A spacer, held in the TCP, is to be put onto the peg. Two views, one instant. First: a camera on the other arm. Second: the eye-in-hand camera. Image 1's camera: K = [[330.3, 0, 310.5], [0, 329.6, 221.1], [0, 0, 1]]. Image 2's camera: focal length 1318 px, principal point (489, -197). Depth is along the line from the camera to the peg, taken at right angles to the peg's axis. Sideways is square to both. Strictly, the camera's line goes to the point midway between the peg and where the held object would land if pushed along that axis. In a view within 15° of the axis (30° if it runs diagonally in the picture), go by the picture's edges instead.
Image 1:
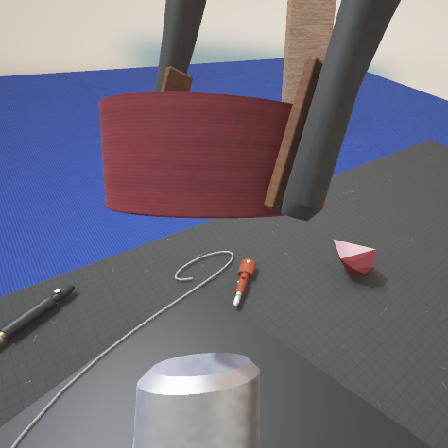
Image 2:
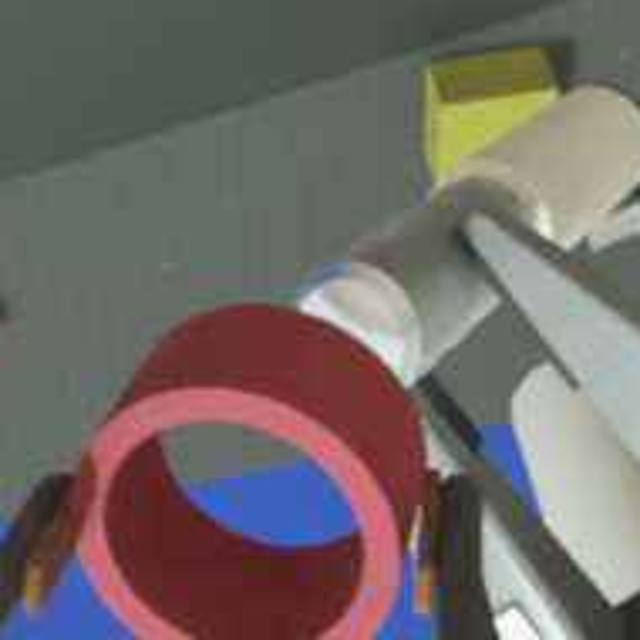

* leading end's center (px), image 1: (224, 204)
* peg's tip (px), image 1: (202, 363)
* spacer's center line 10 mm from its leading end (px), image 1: (223, 149)
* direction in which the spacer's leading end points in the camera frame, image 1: [-0.03, 0.99, 0.15]
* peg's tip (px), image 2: (349, 339)
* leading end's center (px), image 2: (276, 440)
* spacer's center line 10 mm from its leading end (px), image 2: (249, 500)
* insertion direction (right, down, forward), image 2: [0.39, -0.01, 0.92]
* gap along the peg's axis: 28.8 mm
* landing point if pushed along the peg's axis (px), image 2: (385, 347)
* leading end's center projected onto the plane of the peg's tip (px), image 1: (220, 368)

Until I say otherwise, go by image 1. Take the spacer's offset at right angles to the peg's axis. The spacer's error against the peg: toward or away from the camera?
Toward

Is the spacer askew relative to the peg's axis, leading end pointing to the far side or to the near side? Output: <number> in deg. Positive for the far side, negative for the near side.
18

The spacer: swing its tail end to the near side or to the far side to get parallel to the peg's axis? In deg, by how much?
18° to the far side

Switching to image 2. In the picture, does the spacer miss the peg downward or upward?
It misses downward in the picture.

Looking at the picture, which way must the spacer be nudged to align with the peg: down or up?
Up

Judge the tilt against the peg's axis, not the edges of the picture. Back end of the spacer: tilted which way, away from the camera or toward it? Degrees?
Toward the camera, 2°
